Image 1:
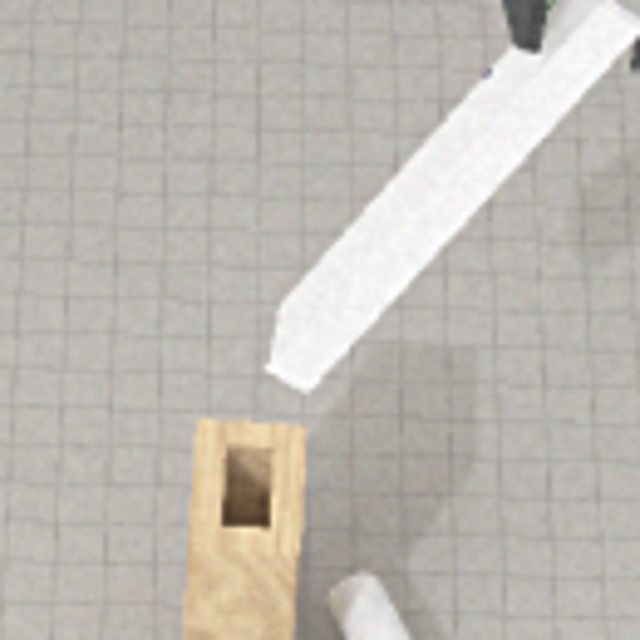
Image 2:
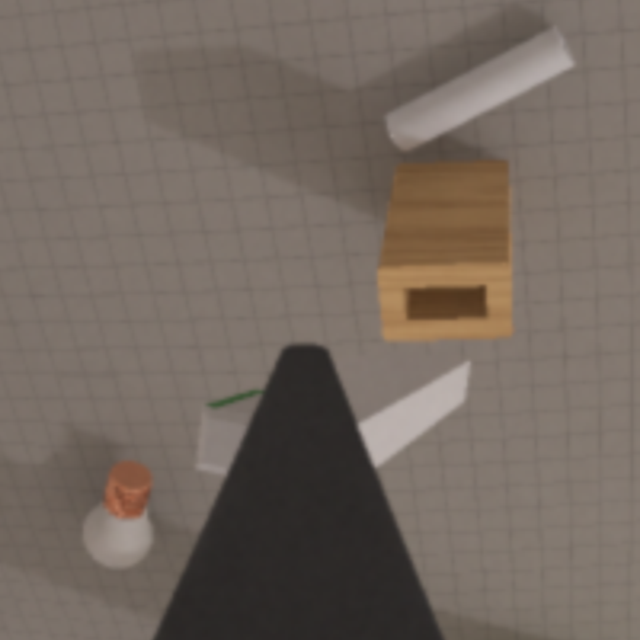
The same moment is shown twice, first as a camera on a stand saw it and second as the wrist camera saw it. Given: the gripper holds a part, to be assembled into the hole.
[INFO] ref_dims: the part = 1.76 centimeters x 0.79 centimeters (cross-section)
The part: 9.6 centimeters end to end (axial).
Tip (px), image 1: [289, 353]
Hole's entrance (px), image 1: [247, 486]
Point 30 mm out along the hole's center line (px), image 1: [254, 378]
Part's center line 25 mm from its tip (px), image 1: [371, 262]
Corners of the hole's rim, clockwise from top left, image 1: [226, 444], [274, 447], [270, 528], [220, 525]
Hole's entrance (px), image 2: [445, 303]
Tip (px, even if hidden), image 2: [424, 373]
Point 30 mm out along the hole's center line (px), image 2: [439, 382]
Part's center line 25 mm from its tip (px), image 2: [396, 387]
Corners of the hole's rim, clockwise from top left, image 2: [403, 287], [486, 285], [487, 318], [406, 320]
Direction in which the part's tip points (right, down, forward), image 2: [0.28, 0.16, 0.95]
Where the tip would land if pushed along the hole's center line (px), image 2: [433, 281]
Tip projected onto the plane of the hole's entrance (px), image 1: [280, 477]
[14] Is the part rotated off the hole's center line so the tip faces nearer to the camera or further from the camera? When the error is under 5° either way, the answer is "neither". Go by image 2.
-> Further
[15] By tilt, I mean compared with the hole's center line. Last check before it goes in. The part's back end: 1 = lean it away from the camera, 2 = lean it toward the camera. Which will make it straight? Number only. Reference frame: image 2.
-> 1
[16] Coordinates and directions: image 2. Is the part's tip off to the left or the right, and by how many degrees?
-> The right, 10°
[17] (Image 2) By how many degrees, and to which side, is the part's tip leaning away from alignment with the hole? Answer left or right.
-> 10 degrees, right
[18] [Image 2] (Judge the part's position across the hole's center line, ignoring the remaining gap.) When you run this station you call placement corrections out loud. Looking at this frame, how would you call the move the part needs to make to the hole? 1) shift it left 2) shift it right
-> 2
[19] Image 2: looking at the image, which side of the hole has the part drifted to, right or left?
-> left
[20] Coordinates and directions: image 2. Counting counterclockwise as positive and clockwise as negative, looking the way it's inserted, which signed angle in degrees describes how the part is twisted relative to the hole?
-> -7°
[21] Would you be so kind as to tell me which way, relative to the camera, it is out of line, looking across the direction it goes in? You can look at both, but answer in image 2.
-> Toward the camera
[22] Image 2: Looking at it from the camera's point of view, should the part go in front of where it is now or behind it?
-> behind
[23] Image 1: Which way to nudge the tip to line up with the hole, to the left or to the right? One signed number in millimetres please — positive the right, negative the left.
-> -5.7
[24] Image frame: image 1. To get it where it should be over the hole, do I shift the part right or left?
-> left
